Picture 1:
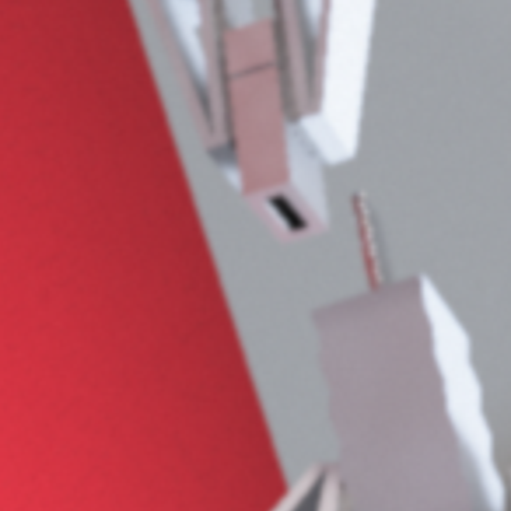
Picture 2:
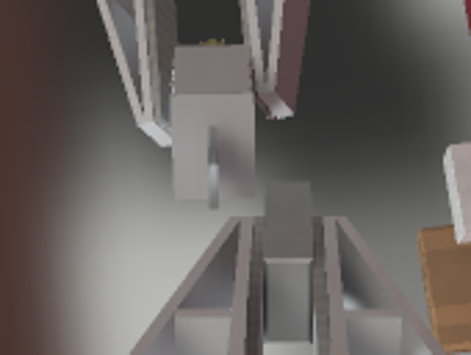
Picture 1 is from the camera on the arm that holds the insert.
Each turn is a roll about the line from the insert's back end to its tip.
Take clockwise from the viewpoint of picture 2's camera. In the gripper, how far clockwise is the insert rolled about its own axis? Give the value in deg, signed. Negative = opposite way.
18

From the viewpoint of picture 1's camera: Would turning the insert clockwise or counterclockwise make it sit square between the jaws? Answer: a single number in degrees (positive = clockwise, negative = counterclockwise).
18

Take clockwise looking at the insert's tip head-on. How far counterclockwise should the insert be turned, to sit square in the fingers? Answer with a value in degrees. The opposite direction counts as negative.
18
